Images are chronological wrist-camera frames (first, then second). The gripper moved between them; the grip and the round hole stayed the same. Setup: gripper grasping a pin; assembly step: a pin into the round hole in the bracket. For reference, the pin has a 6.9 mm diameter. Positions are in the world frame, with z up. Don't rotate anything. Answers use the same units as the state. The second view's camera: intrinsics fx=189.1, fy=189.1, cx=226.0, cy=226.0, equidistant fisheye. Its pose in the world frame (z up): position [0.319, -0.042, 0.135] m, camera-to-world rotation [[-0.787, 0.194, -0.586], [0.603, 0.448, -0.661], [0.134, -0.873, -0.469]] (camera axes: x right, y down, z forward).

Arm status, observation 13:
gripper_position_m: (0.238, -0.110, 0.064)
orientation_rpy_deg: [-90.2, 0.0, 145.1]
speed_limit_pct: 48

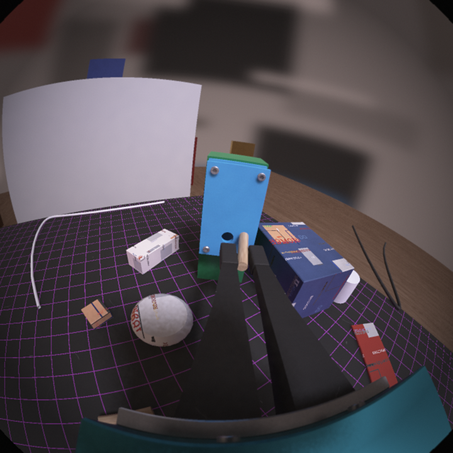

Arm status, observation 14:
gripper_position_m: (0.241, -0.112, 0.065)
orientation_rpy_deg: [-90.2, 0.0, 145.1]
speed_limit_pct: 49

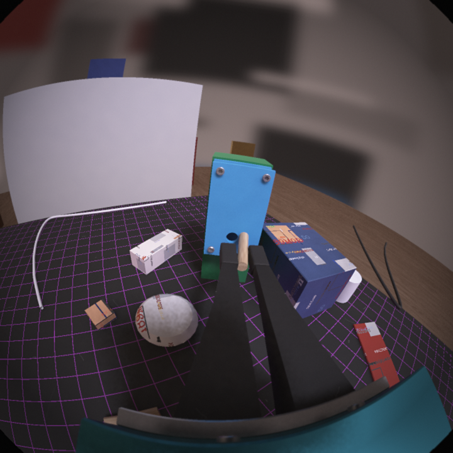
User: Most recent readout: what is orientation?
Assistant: [-90.2, 0.0, 145.1]
